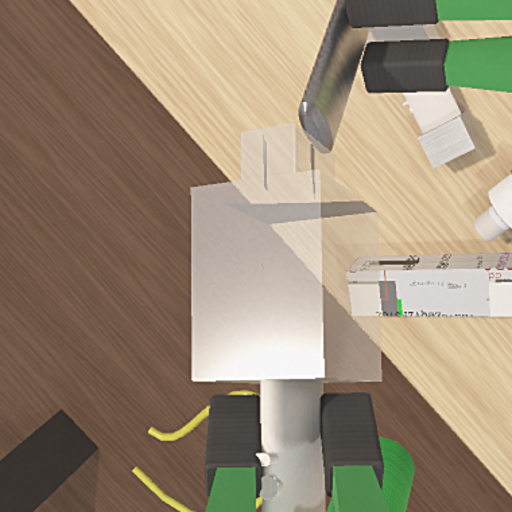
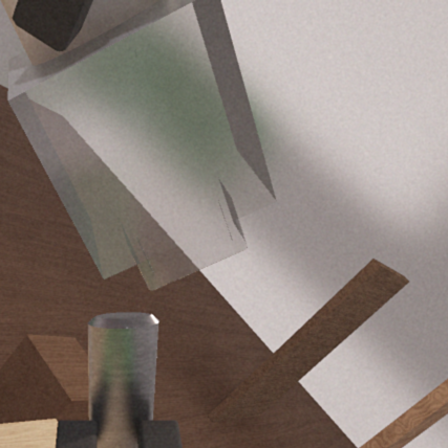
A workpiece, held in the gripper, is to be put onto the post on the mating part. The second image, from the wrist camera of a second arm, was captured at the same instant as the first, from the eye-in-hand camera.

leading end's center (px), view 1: (289, 143)
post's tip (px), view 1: (314, 134)
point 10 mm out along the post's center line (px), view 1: (302, 170)
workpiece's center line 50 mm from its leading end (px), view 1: (293, 405)
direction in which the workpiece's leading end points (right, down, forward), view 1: [-0.01, -1.00, 0.08]
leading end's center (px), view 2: (192, 257)
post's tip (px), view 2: (123, 315)
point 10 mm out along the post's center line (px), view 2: (124, 273)
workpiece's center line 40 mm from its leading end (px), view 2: (113, 63)
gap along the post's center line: 14.5 mm
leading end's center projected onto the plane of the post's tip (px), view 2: (186, 320)
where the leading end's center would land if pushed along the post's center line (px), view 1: (309, 87)
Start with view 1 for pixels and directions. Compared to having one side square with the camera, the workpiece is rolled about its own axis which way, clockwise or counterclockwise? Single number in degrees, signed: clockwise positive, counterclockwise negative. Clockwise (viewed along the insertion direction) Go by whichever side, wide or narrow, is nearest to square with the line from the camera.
-22.8
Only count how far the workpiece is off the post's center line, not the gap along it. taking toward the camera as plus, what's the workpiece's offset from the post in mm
+13.1 mm
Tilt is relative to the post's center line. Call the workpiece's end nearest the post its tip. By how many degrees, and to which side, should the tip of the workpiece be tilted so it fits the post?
19.1° to the right
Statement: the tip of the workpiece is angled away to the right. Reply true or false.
false
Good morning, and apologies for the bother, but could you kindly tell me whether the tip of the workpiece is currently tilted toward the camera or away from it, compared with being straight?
Toward
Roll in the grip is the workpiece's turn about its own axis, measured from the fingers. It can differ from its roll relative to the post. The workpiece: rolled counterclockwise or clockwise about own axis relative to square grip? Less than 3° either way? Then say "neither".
counterclockwise
